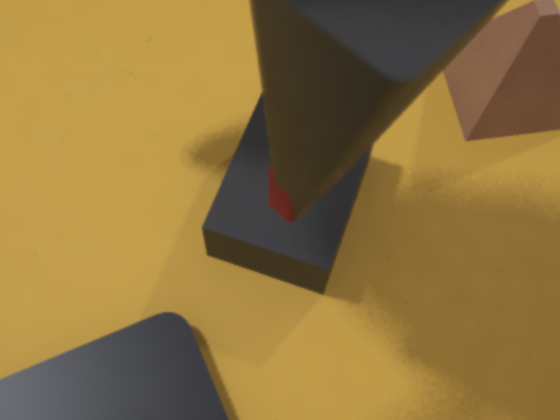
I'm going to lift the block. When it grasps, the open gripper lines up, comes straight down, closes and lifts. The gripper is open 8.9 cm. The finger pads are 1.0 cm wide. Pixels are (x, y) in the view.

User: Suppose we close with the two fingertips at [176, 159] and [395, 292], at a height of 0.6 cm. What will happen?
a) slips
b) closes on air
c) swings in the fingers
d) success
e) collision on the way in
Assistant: d
